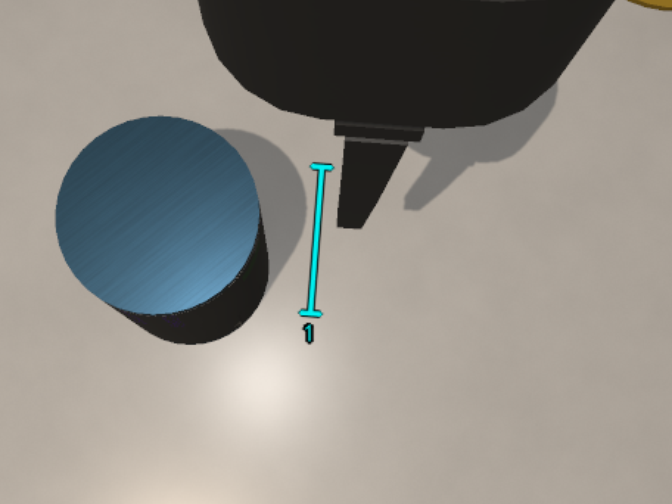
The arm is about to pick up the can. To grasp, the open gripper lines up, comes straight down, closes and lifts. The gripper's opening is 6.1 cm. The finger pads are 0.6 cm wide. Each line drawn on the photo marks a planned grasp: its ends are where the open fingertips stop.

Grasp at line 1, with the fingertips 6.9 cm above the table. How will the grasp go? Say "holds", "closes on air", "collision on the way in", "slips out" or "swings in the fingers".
closes on air
